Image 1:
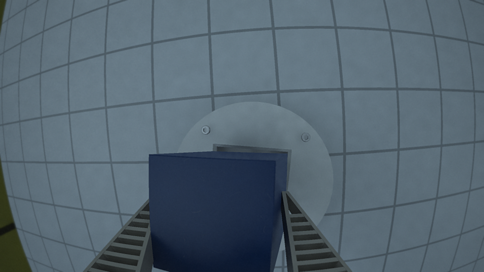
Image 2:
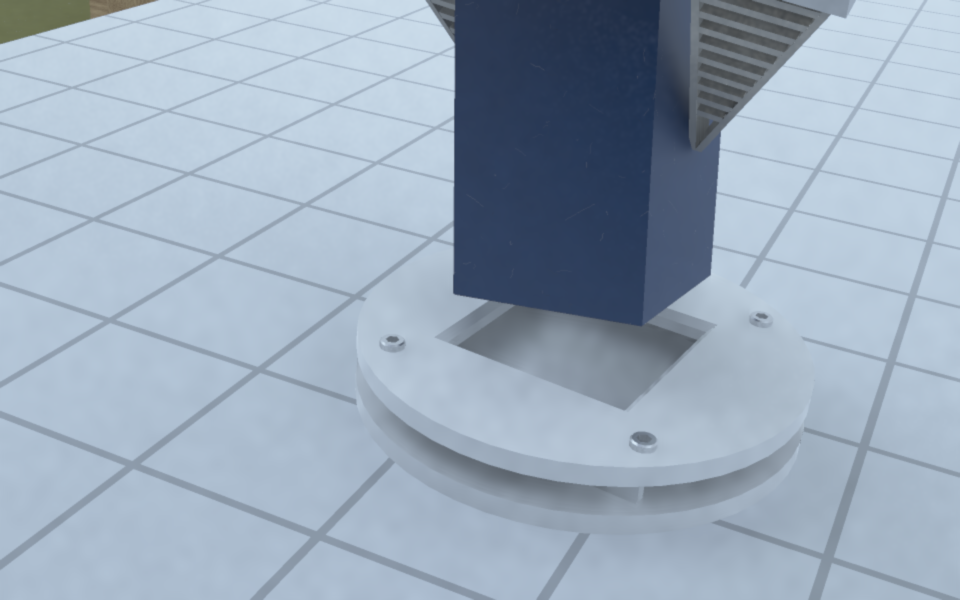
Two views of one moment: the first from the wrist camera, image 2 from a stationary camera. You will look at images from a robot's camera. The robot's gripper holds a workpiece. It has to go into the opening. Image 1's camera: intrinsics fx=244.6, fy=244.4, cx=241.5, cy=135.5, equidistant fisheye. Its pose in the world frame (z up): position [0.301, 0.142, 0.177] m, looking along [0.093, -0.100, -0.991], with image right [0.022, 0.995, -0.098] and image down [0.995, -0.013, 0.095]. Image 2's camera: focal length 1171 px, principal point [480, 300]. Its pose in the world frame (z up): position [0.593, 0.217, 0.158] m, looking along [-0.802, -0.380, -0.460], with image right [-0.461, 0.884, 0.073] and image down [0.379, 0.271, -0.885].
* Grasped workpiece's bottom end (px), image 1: [248, 190]
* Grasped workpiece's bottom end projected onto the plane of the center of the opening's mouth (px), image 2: [580, 330]
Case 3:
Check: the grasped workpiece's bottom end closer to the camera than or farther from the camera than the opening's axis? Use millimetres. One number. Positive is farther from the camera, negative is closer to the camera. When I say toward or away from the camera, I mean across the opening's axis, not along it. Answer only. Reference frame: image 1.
0
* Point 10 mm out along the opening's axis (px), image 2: [584, 295]
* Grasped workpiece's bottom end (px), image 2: [586, 285]
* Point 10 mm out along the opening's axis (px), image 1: [248, 189]
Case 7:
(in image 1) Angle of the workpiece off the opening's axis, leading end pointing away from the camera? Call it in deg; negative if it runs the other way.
5.8
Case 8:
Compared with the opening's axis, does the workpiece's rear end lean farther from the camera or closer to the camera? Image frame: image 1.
Closer
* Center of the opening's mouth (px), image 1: [249, 184]
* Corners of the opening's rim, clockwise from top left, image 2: [445, 336], [543, 270], [707, 325], [623, 405]
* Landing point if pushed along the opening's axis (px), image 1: [249, 184]
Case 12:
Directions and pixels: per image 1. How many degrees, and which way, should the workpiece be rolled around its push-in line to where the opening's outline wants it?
3.4° clockwise.
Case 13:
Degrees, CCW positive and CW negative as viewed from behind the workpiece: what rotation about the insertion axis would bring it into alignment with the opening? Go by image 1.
-3.4°
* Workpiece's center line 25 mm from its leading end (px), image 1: [237, 198]
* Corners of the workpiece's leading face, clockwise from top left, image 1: [212, 151], [287, 153], [283, 229], [211, 222]
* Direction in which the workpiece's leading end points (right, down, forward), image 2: [-0.01, 0.96, 0.29]
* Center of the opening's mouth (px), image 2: [579, 330]
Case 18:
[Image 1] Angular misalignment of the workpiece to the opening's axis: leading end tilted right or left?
Right
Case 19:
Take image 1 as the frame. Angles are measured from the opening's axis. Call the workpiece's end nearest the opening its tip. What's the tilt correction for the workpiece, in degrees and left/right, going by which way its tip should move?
9.6° left
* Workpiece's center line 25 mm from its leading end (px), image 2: [590, 185]
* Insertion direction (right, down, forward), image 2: [-0.07, 0.88, 0.46]
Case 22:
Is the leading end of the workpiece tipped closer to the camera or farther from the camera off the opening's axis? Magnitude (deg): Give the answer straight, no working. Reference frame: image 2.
10.1 deg closer
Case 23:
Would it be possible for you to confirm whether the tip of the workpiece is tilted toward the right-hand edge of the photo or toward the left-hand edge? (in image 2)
It is tilted toward the right-hand edge.
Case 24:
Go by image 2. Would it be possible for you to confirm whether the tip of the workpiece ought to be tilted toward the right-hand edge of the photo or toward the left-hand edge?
It ought to be tilted toward the left-hand edge.
